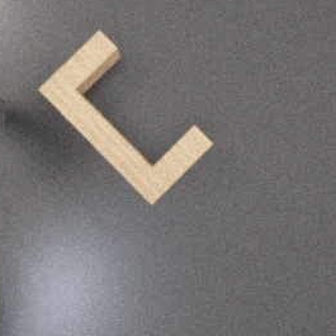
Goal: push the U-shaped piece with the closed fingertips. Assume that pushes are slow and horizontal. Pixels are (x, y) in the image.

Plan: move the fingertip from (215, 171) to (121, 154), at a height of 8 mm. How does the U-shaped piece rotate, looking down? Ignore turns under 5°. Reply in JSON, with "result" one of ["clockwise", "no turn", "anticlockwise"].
{"result": "clockwise"}
